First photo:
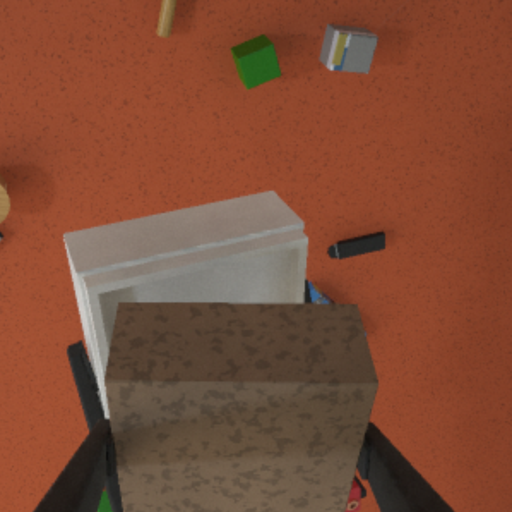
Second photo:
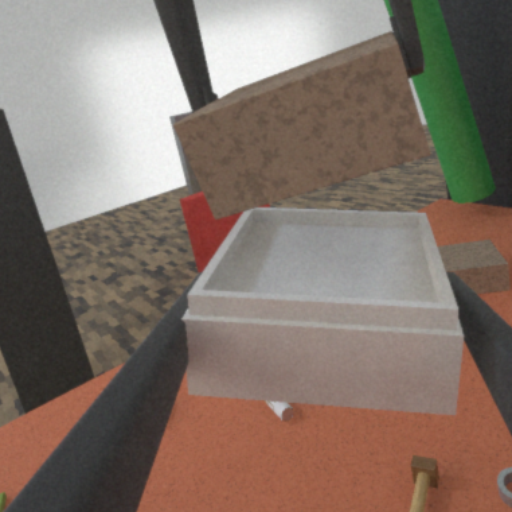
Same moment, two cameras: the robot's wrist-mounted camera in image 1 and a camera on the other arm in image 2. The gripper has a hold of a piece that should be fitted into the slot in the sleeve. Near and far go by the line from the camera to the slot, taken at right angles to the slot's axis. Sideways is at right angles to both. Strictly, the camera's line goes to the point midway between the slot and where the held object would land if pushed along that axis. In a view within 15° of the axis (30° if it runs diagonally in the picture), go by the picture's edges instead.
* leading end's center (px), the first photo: (233, 385)
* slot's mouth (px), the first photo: (206, 350)
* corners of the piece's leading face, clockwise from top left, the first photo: (118, 301), (357, 302), (326, 452), (135, 450)
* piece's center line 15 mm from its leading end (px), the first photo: (234, 427)
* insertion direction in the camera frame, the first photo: [-0.31, -0.59, 0.75]
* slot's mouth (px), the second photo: (328, 246)
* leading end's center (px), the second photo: (328, 157)
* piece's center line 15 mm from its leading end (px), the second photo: (311, 110)
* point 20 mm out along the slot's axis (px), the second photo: (329, 183)
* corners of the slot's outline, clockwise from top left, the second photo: (252, 209), (418, 215), (444, 302), (201, 289)
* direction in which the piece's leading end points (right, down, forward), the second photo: [0.35, 0.90, 0.28]
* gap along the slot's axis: 25.8 mm
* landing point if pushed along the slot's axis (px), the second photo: (328, 235)
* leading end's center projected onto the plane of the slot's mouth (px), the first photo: (202, 329)

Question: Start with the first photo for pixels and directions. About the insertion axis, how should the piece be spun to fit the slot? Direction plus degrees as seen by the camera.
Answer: CCW 2°

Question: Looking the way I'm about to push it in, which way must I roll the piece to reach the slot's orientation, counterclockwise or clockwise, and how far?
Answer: Counterclockwise, 2°.

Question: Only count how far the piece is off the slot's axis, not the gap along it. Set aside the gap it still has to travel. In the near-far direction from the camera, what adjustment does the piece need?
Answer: Move it farther from the camera.

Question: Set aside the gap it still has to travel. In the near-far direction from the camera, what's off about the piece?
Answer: It's too near the camera.

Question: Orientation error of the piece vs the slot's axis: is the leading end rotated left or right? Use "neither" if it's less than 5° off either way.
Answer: right

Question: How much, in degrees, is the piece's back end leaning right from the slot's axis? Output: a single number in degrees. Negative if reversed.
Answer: -19

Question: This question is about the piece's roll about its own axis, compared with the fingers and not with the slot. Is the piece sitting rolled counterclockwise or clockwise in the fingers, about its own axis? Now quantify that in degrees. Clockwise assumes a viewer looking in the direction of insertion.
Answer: 0°
